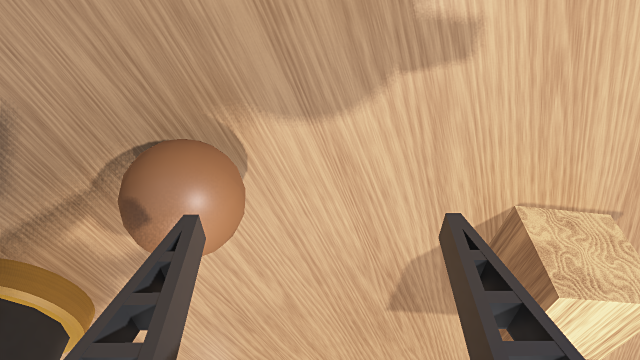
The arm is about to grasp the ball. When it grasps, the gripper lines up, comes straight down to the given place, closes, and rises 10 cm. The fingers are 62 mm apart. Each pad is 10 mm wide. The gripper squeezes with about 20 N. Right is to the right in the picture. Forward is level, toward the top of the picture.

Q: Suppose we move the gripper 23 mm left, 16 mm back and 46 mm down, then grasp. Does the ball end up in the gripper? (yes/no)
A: no

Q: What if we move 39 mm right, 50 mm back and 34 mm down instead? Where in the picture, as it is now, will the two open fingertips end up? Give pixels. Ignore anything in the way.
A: [341, 244] and [494, 243]

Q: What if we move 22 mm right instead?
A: [286, 226] and [525, 225]

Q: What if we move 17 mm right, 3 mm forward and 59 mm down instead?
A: [283, 98] and [455, 97]
